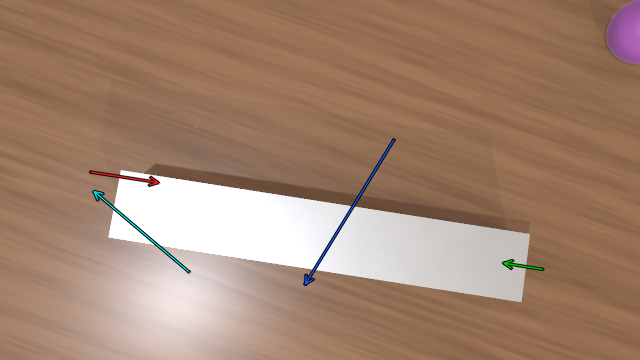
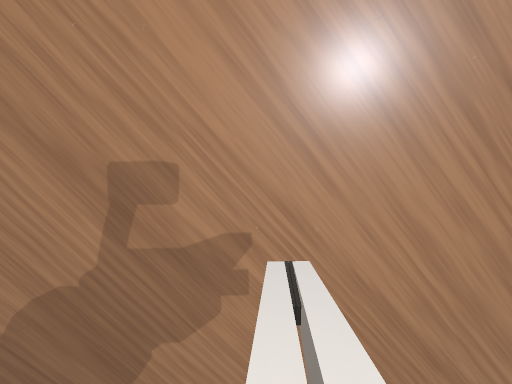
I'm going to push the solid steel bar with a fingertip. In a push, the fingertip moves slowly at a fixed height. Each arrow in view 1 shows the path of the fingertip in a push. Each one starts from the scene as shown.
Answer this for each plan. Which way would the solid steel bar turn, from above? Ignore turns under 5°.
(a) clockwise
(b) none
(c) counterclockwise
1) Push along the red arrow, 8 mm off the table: b
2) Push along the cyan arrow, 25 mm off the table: a
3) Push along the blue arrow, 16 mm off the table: a
